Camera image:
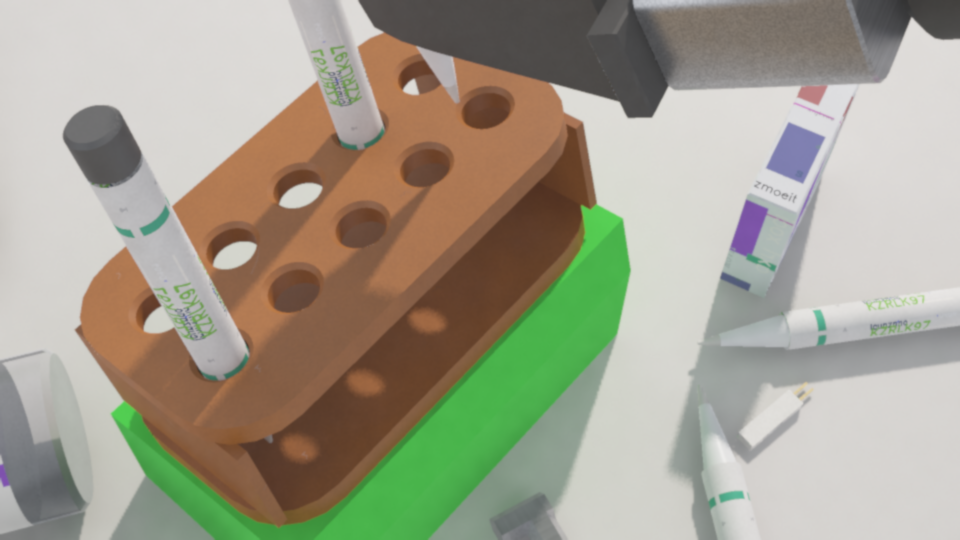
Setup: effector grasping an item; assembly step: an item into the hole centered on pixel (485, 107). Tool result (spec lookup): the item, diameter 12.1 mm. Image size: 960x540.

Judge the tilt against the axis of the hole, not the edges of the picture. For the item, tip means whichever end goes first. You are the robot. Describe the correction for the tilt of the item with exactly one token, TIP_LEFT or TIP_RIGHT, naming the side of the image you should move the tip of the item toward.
TIP_LEFT
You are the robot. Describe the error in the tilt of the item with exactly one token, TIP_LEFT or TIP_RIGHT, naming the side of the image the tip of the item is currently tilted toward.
TIP_RIGHT
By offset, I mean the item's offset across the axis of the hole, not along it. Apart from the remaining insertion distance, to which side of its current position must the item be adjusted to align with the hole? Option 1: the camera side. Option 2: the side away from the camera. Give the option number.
2
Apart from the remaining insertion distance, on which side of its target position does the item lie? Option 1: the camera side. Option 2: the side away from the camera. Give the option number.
1
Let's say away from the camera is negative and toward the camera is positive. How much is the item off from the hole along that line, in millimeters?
+9.0 mm
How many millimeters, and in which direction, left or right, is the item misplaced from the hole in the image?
6.5 mm, left
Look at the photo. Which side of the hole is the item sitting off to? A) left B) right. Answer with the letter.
A
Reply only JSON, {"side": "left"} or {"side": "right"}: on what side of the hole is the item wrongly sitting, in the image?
{"side": "left"}
